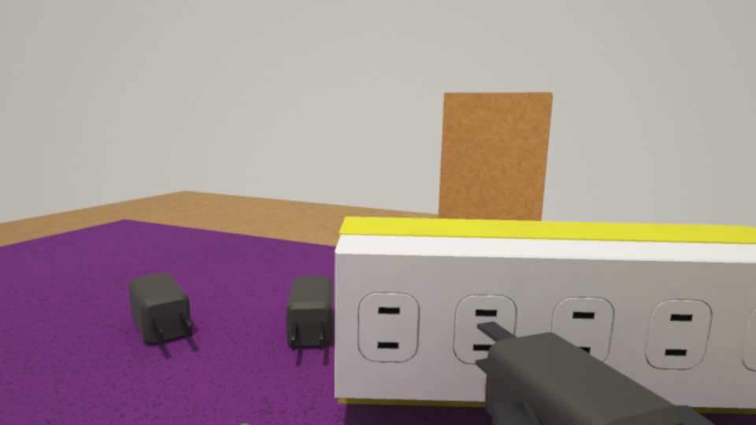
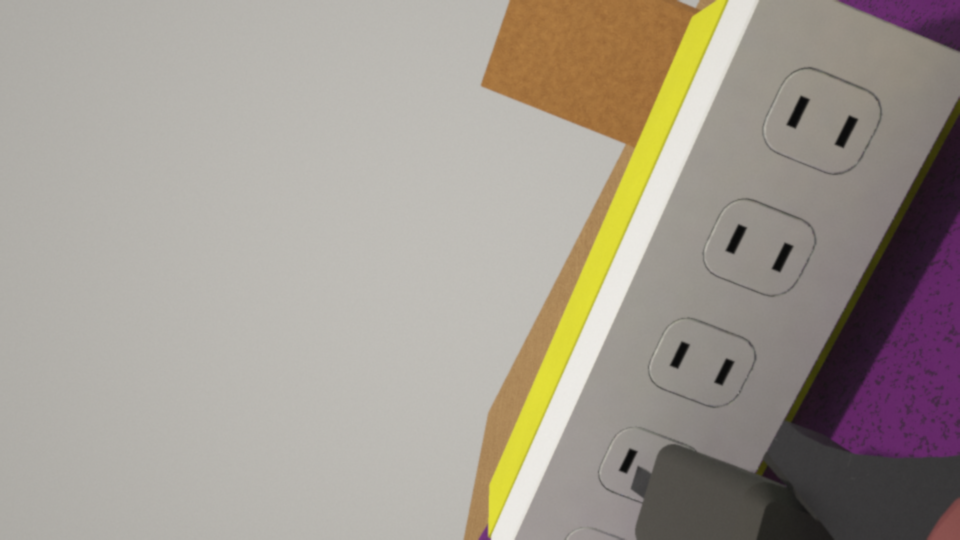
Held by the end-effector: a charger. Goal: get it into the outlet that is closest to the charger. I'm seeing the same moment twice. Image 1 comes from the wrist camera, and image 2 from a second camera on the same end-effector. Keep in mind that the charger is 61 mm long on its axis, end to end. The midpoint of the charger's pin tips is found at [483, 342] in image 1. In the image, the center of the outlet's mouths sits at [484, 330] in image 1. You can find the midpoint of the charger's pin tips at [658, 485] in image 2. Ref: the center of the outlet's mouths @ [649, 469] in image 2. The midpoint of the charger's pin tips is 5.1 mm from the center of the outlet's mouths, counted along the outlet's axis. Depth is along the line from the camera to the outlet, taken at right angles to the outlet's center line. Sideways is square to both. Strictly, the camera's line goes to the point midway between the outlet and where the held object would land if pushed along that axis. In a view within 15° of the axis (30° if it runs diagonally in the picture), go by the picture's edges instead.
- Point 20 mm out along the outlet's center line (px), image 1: [499, 360]
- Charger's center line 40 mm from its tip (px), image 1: [572, 411]
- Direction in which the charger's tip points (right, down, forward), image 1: [-0.33, -0.17, 0.93]
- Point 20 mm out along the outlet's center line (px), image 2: [671, 514]
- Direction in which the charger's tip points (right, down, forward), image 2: [-0.07, 0.13, 0.99]
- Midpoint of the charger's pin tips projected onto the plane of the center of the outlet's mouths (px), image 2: [653, 475]
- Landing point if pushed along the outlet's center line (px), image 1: [480, 335]
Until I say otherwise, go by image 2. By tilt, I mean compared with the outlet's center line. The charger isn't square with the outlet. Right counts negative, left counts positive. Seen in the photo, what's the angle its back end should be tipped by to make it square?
14°
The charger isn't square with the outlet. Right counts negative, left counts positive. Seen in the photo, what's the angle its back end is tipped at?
-14°
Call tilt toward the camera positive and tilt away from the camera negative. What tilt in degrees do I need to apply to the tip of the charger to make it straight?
+15°
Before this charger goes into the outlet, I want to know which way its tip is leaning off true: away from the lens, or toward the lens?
Away from the lens
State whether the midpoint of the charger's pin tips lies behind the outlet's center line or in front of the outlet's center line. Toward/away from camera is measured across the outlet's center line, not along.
Behind
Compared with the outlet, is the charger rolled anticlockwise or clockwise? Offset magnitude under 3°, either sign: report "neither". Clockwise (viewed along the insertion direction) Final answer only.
neither
